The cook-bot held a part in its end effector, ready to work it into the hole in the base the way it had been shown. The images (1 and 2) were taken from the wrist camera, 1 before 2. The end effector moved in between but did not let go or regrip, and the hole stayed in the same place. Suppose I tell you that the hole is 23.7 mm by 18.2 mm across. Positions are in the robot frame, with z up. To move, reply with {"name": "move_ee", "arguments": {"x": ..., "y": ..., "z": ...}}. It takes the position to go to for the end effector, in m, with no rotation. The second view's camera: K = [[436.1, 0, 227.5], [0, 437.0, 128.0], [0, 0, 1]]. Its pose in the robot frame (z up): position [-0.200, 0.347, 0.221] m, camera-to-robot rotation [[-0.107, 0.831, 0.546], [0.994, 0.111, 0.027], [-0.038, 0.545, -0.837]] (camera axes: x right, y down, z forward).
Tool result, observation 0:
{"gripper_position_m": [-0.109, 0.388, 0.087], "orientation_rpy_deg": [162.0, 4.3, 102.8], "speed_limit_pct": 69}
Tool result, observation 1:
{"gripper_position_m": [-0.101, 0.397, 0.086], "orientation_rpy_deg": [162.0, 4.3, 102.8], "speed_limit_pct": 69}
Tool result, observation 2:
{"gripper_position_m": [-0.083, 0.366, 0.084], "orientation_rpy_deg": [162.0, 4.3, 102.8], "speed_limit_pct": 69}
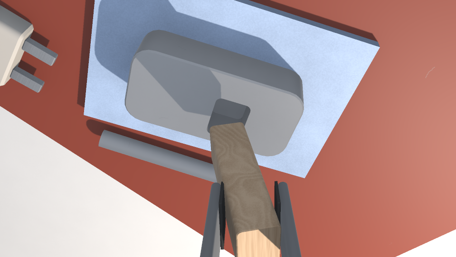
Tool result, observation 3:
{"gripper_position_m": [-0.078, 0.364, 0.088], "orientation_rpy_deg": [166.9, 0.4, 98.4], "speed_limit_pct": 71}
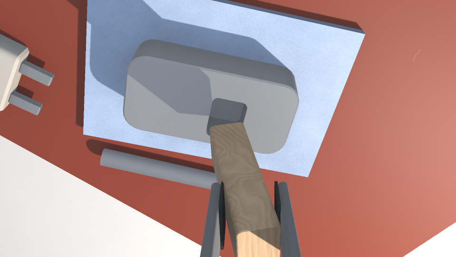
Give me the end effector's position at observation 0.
[-0.109, 0.388, 0.087]

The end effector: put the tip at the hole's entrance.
{"name": "move_ee", "arguments": {"x": -0.078, "y": 0.363, "z": 0.068}}

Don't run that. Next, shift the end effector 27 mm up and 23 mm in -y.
{"name": "move_ee", "arguments": {"x": -0.078, "y": 0.341, "z": 0.115}}
